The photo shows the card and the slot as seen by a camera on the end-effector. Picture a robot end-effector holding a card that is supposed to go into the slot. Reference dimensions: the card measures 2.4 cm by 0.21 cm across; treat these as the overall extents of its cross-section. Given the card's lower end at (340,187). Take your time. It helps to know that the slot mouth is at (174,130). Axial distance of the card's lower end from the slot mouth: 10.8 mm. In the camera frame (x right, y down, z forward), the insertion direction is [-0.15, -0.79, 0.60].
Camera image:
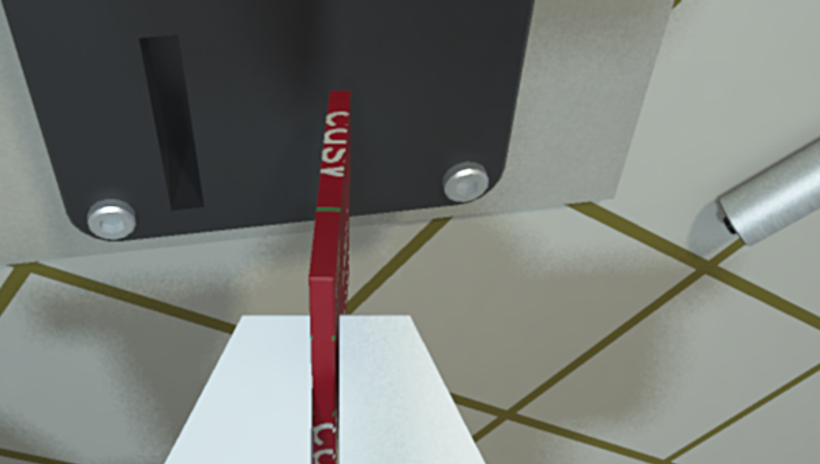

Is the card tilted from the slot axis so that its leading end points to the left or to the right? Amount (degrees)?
10 degrees right

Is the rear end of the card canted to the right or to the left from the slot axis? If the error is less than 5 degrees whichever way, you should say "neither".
Left

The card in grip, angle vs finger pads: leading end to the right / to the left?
Right

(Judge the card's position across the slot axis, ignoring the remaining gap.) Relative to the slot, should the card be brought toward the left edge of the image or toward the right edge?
It should be brought toward the left edge.

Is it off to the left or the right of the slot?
right

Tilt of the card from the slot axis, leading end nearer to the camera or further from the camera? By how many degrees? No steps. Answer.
13 degrees further

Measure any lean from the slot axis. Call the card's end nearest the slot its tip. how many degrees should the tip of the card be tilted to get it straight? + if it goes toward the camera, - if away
+13°

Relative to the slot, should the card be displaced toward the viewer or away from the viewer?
Toward the viewer

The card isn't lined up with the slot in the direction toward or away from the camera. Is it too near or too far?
Too far

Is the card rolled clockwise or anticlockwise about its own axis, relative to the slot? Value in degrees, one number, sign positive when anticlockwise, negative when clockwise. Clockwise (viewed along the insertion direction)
-1
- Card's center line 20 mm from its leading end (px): (330,300)
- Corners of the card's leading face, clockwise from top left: (330,89), (350,90), (349,273), (331,272)
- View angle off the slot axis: 41 degrees
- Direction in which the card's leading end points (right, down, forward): [0.05, -0.65, 0.76]
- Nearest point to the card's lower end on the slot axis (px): (179,196)
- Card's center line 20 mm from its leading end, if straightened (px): (369,328)
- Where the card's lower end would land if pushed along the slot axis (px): (326,123)
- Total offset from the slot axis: 17.8 mm
